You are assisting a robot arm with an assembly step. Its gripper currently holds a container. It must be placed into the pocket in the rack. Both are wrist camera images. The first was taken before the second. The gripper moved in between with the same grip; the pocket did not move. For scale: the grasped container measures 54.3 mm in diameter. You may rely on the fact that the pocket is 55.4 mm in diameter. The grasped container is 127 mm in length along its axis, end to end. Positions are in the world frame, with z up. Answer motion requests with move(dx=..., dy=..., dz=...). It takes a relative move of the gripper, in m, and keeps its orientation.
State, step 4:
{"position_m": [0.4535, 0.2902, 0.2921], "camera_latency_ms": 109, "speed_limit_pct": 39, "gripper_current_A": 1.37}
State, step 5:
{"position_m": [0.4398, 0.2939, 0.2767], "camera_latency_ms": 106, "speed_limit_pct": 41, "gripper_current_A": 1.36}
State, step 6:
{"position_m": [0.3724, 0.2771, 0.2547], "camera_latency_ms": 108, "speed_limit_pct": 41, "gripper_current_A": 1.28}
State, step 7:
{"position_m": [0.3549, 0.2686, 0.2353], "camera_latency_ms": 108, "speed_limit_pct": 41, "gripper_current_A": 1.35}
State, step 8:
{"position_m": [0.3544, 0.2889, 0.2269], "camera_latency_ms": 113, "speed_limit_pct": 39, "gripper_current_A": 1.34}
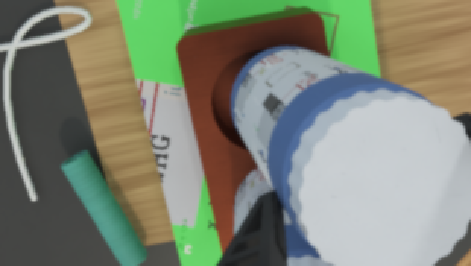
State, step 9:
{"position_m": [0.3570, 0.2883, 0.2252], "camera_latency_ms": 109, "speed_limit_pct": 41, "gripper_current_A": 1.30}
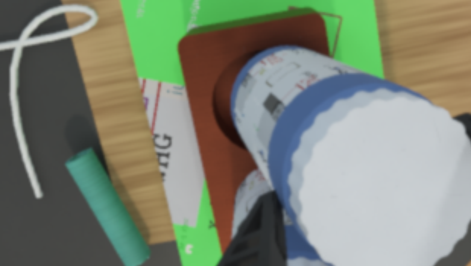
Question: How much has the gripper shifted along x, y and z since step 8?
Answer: [0.0026, -0.0006, -0.0017]

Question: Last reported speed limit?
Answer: 41%
